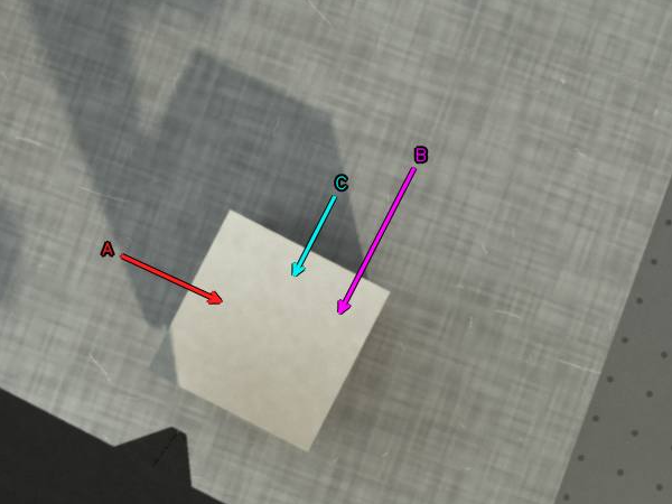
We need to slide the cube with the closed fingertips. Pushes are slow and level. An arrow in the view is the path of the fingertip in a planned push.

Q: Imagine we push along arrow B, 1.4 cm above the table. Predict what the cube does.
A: It slides, and turns clockwise by about 10° (seen from above).
